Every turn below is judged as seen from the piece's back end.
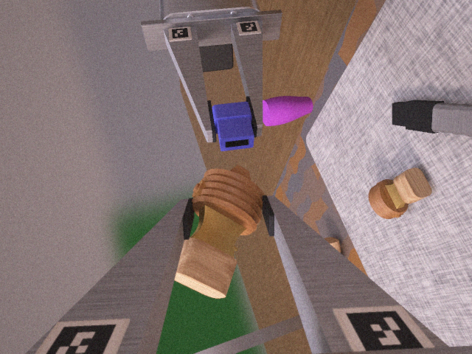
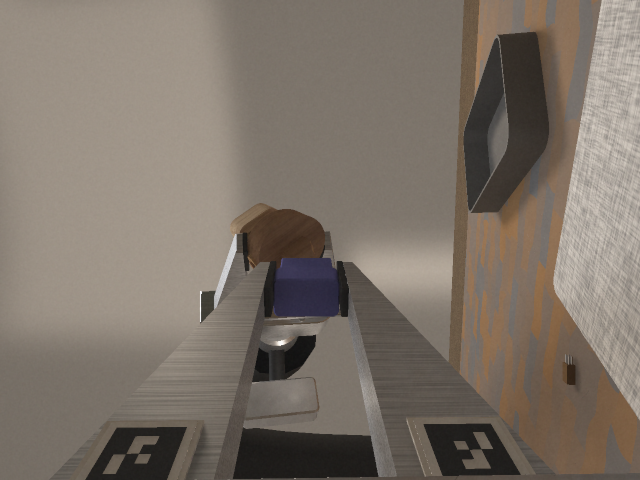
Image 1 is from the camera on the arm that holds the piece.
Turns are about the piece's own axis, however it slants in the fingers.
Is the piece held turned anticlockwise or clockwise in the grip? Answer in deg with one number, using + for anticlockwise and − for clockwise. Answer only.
-29
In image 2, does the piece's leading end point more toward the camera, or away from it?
toward
